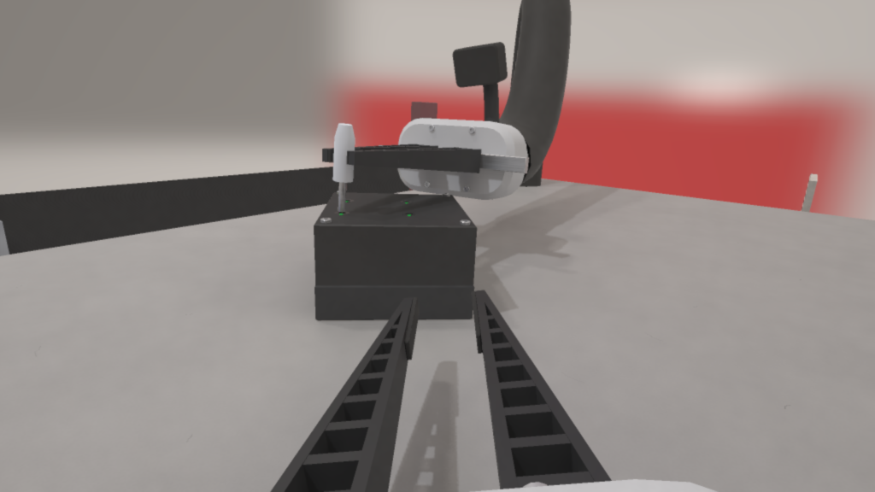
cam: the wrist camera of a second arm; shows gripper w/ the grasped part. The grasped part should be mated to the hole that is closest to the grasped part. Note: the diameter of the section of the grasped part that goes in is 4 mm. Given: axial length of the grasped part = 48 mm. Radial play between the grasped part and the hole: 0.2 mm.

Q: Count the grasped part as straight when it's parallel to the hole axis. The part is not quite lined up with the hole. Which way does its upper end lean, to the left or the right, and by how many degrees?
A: To the right, 3°
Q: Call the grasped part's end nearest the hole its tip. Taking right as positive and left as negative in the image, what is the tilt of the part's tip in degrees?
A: -3°
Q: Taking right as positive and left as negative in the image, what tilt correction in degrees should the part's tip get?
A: 3°
